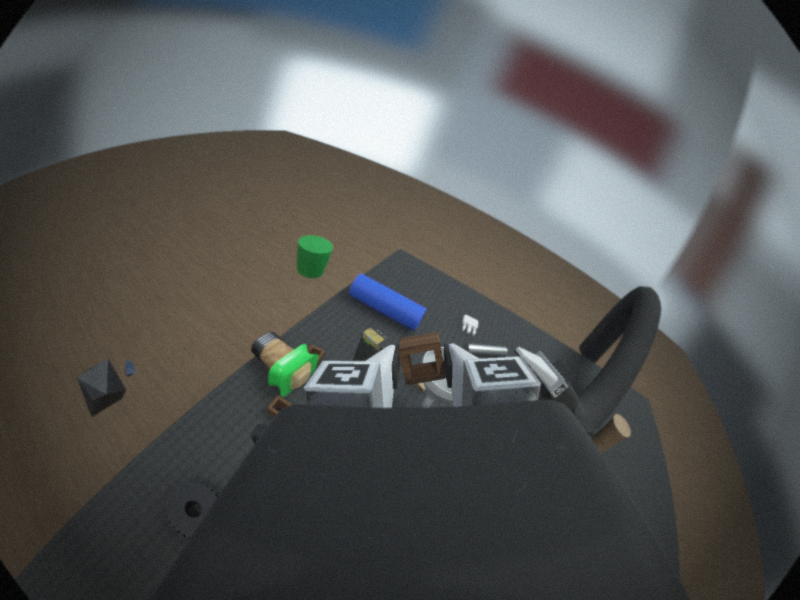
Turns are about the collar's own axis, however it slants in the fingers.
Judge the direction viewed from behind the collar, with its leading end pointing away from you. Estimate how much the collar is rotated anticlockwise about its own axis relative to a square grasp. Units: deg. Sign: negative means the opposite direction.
+8.7
